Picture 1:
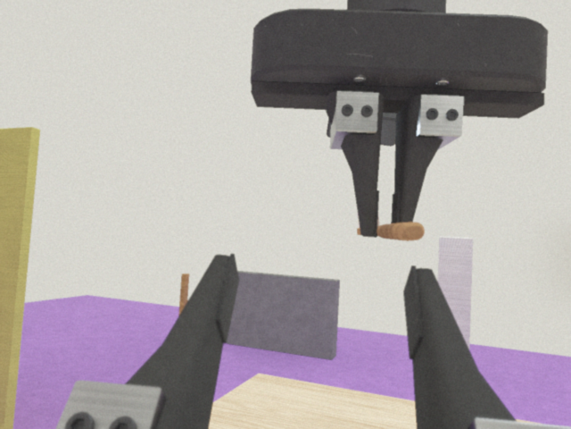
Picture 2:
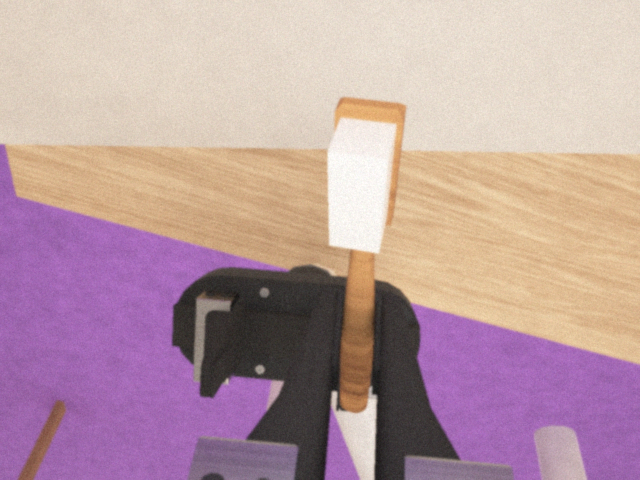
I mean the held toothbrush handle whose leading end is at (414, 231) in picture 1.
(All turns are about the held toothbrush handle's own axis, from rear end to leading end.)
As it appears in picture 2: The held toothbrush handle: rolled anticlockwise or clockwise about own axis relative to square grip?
clockwise
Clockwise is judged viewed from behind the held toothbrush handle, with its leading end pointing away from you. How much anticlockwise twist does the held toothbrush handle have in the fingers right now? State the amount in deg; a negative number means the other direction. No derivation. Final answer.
-8.1
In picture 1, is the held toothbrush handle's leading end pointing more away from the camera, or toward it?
toward
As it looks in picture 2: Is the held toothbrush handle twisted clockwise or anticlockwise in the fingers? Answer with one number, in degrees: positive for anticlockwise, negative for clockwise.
-8.1
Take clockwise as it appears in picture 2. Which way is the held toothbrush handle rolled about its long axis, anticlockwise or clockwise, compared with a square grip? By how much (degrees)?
8.1° clockwise
